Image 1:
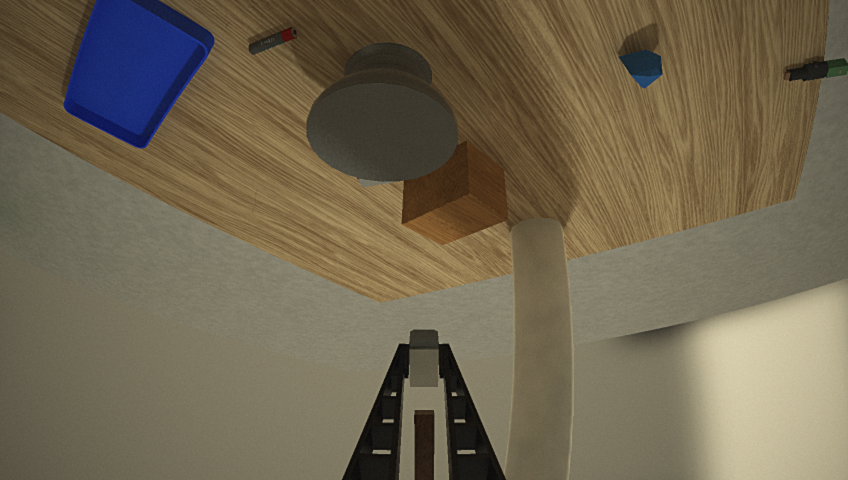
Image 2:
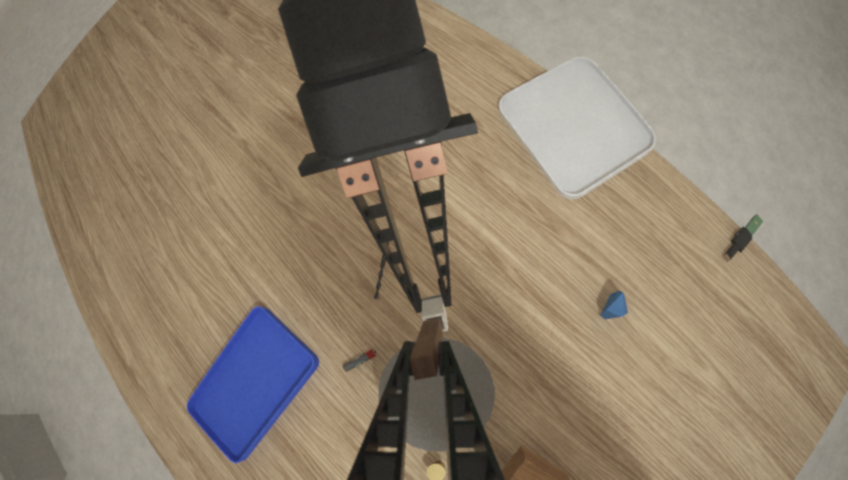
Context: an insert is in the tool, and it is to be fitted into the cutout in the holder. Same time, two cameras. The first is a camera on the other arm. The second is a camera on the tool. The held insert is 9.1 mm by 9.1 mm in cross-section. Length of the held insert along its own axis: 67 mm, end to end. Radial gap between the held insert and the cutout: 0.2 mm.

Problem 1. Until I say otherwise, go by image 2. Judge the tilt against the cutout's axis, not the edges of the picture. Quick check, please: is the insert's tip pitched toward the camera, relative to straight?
No
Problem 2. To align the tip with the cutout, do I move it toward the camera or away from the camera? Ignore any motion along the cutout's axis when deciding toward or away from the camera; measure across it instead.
away
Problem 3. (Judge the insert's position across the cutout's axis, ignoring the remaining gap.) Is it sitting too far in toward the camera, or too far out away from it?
Too far in toward the camera
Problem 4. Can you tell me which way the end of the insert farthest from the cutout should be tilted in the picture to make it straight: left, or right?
Right
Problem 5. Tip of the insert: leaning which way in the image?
Right
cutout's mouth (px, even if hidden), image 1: (423, 380)
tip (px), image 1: (424, 412)
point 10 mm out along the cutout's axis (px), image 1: (423, 398)
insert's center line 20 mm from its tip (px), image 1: (424, 452)
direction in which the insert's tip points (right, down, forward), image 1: [0.00, -0.99, 0.17]
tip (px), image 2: (433, 327)
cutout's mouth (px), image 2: (435, 324)
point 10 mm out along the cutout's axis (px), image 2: (435, 333)
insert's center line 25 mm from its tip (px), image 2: (430, 339)
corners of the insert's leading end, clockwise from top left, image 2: (423, 320), (439, 317), (443, 333), (426, 336)
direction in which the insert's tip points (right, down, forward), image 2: [0.08, -0.04, 1.00]
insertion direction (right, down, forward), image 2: [0.00, -0.37, 0.93]
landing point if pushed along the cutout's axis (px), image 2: (432, 314)
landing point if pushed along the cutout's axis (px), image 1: (424, 387)
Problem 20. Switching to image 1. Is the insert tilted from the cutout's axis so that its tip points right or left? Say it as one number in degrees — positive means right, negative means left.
0
